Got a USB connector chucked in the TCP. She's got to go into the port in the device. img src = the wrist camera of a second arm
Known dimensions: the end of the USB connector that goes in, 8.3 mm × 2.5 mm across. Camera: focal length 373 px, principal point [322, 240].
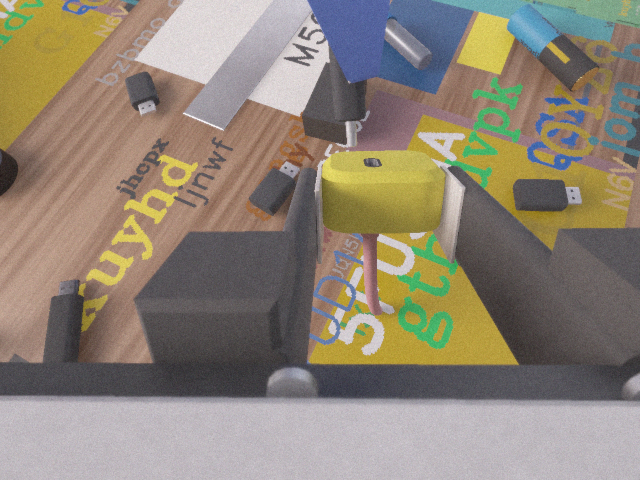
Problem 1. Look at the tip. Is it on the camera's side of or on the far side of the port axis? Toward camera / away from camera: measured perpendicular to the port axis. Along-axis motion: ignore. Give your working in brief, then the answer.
Tip at [352, 142], port at [372, 162]
Gap along the axis ≈ 6.9 mm
Pushed straight in, it lands at [351, 168]
Its miss has a component of 5.9 px towards the camera
Scale that way ≈ 0.91 px/mm
Offset = 5.9 / 0.91 = 6.5 mm
=> Camera's side
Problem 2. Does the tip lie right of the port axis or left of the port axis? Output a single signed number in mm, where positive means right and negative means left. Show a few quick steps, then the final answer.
Tip at [352, 142], port at [372, 162]
Gap along the axis ≈ 6.9 mm
Pushed straight in, it lands at [351, 168]
Its miss has a component of 20.5 px left
Scale that way ≈ 3.7 px/mm
Offset = 20.5 / 3.7 = 5.5 mm
=> -5.5
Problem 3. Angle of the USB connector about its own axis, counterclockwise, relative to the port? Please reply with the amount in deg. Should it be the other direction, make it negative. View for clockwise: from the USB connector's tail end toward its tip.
0
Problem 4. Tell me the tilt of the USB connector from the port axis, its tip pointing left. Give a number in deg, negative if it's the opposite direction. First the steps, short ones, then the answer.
Tip at [352, 142]
10 mm back along its center line: [349, 101]
If it were straight, that would be at [352, 100]
The difference has a component of 3.2 px left
At about 4.11 px/mm, that's 3.2 / 4.11 = 0.8 mm
Its tail end leans asin(0.8 / 10) = 5° that way, so its tip points right
=> -5
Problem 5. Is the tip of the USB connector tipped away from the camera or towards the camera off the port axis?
Away
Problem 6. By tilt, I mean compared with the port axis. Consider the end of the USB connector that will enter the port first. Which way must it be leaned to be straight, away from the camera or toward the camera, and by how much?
Toward the camera, 8°
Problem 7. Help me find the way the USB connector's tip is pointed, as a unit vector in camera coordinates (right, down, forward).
[0.11, 0.84, 0.53]
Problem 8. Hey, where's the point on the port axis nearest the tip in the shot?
[373, 137]
